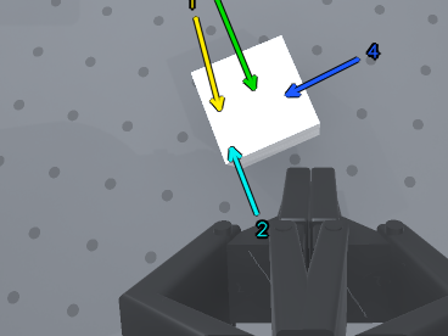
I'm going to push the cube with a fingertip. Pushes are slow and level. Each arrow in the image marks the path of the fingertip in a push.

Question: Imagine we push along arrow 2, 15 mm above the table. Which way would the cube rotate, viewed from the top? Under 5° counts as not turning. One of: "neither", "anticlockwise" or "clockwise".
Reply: clockwise
